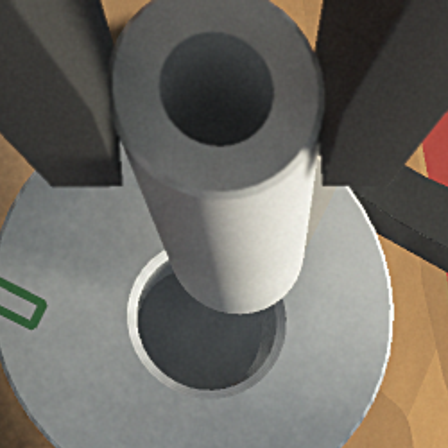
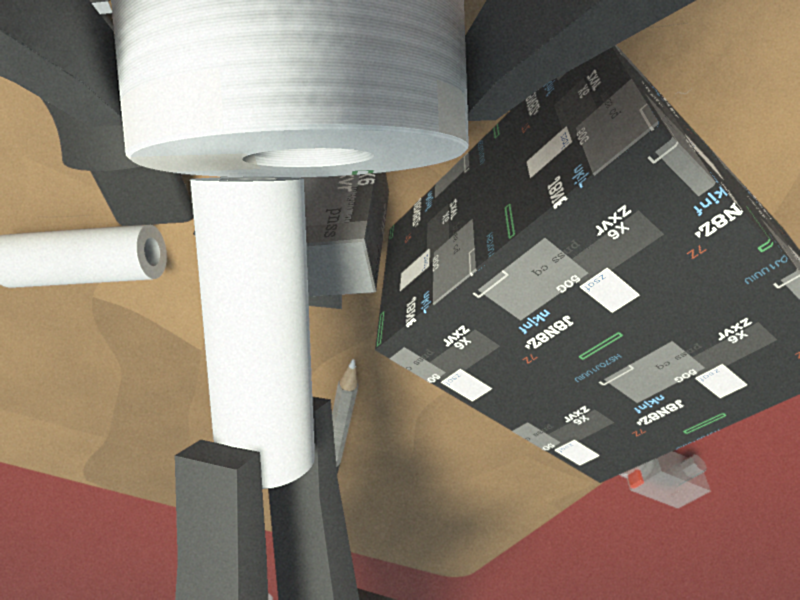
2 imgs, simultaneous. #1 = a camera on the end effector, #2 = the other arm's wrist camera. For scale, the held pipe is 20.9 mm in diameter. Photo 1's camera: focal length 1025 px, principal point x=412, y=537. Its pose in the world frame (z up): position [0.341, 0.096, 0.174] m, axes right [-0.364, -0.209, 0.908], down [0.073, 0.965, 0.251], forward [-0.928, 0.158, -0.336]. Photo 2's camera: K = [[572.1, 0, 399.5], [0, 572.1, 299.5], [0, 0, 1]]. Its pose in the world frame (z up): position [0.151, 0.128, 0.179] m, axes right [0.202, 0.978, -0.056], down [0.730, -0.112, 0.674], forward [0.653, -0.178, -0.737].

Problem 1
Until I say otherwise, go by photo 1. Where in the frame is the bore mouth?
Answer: x=208, y=320

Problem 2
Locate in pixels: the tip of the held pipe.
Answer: x=236, y=246

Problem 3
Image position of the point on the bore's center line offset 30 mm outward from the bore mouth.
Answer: x=223, y=301

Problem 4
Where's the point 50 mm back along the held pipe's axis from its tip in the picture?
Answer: x=221, y=129

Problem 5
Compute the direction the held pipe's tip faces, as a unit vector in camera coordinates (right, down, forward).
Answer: [-0.14, -0.03, 0.99]

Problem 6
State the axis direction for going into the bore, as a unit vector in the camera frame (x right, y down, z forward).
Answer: [-0.25, -0.12, 0.96]

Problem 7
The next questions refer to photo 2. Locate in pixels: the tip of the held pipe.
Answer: x=248, y=179

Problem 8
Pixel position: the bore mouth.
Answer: x=309, y=158

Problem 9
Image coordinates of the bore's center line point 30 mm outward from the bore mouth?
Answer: x=319, y=314

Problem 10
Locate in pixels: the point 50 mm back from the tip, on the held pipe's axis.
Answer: x=263, y=418

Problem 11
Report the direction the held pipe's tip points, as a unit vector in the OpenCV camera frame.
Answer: [0.00, -0.97, -0.25]

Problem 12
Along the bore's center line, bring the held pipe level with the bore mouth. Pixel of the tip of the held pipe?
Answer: x=247, y=161

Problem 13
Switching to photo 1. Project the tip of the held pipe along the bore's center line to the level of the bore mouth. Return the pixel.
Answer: x=234, y=249

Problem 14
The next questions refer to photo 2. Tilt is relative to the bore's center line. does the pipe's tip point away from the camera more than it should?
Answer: no

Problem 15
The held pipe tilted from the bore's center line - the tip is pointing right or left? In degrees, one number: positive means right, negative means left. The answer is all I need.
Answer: 1
